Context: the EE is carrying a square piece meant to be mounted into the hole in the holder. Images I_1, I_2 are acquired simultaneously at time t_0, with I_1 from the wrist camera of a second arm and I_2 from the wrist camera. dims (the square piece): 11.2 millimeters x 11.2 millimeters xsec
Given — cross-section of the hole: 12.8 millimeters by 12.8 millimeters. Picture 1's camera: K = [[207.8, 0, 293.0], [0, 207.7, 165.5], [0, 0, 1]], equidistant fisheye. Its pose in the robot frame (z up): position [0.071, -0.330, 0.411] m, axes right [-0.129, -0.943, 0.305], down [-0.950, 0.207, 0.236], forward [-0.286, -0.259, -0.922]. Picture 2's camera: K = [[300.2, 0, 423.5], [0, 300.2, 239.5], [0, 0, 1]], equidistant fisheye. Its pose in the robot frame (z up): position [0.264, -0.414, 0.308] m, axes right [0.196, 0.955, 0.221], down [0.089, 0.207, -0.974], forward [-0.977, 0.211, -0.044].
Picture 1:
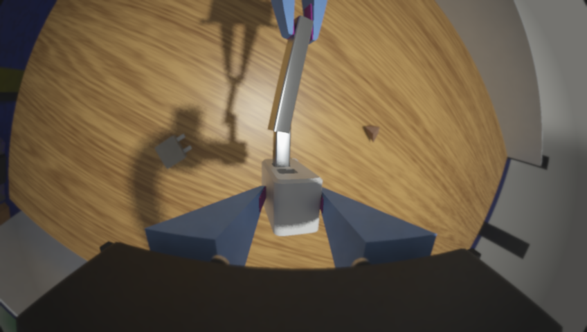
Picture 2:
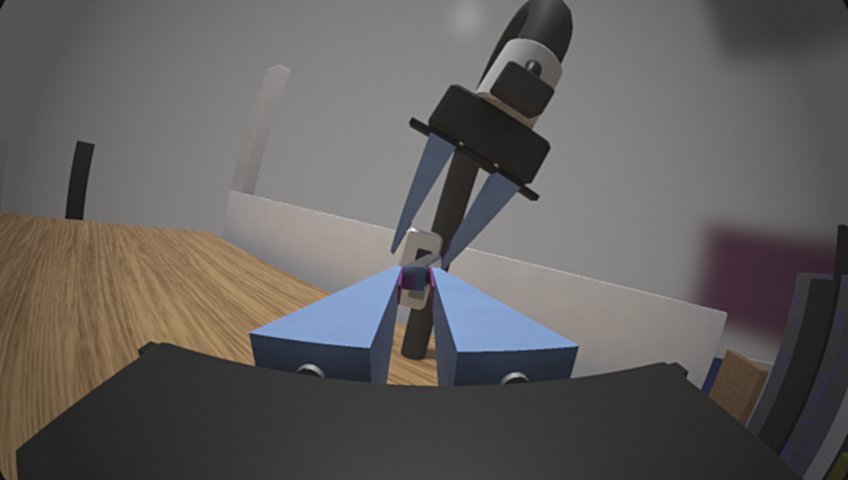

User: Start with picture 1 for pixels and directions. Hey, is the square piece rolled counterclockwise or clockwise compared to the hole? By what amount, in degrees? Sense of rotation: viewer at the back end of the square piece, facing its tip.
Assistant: counterclockwise, 12.3°

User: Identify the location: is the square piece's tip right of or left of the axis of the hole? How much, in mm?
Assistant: left, 6.5 mm

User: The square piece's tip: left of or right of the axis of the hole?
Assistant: left

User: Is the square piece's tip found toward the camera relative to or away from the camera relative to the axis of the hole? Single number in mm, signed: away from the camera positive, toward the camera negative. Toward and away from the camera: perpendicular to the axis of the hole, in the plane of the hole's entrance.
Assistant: -2.6

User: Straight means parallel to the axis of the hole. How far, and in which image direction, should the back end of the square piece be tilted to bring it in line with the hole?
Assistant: 9.6° to the left

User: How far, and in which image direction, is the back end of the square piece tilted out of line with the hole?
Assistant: 9.6° to the right

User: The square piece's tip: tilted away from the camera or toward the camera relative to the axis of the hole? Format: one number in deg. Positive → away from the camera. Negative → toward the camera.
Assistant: -2.7

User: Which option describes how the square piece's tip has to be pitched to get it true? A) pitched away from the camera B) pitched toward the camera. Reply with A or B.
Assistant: A
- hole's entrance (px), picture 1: [287, 171]
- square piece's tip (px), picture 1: [278, 131]
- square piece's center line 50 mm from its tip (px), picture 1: [294, 56]
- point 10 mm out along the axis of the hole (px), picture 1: [287, 156]
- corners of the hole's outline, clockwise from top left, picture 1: [275, 169], [293, 168], [299, 173], [279, 173]
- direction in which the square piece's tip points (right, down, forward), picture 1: [-0.21, 0.96, 0.17]
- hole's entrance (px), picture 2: [423, 257]
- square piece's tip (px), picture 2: [433, 262]
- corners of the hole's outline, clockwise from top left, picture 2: [417, 247], [433, 251], [429, 266], [413, 262]
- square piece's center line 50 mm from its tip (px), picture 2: [422, 271]
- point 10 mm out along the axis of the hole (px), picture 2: [423, 258]
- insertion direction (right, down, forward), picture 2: [-0.02, -0.06, 1.00]
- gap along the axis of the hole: 26.0 mm
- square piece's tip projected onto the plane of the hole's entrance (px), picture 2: [432, 258]
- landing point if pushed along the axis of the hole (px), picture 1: [277, 171]
